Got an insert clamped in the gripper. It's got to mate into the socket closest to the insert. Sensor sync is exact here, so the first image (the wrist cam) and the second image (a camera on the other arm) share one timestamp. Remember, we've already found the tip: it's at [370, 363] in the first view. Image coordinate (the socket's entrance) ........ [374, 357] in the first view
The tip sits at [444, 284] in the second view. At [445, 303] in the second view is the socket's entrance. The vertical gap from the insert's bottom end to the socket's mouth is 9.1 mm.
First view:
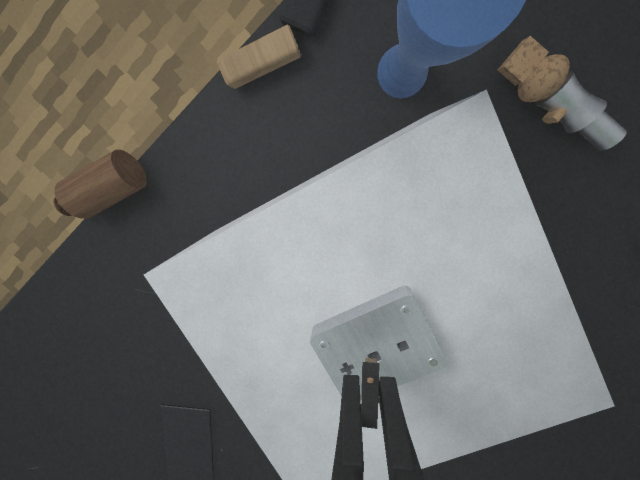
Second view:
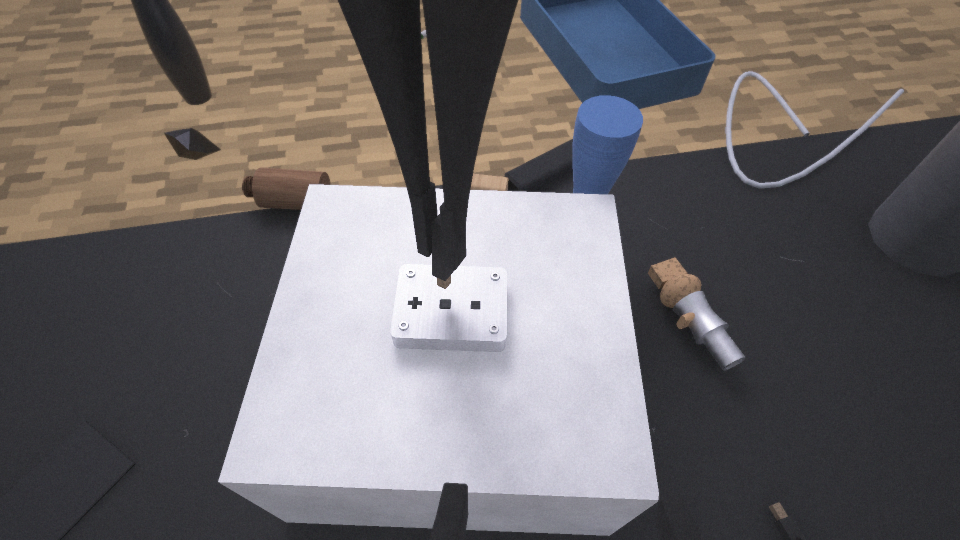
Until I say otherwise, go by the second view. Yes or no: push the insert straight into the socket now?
No. Swing the insert's tail end 10 degrees toward the camera, pivoting on its tip. Turn it 28 degrees counterclockwise, as seen from its tail end. Shift the insert 4 mm toward the camera. Then guide it straight in.
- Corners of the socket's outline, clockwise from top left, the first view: [366, 355], [377, 351], [382, 359], [371, 364]
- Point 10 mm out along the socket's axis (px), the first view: [376, 372]
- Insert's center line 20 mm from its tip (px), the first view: [370, 390]
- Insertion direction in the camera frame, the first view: [0.09, -0.25, 0.96]
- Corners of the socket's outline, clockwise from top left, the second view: [440, 299], [451, 299], [450, 308], [439, 308]
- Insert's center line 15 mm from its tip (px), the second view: [443, 259]
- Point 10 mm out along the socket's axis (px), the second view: [444, 291]
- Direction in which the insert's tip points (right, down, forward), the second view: [-0.02, 0.71, 0.71]
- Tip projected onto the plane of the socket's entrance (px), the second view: [445, 295]
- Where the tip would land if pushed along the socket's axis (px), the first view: [369, 350]
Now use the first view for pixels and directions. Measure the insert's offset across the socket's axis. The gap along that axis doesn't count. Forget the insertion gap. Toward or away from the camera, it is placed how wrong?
Too much toward the camera
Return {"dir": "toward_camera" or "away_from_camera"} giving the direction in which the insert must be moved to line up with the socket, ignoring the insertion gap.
{"dir": "away_from_camera"}
